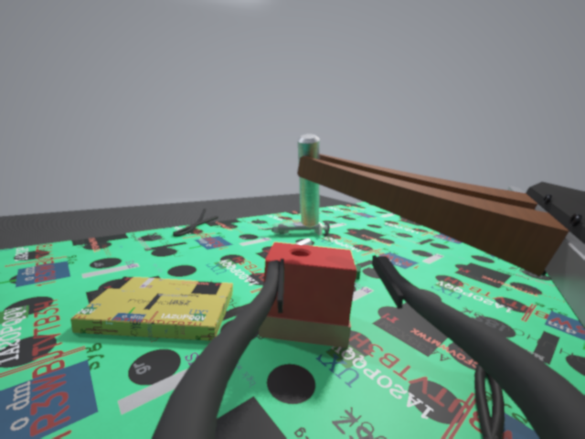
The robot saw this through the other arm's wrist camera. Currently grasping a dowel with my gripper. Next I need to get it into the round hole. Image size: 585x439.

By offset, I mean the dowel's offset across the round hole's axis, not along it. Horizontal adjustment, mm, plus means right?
-5 mm
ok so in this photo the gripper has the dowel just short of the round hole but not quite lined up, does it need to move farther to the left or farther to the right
farther to the left
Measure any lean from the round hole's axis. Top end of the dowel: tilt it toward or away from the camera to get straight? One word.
away
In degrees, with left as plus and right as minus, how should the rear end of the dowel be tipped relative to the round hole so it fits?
-6°
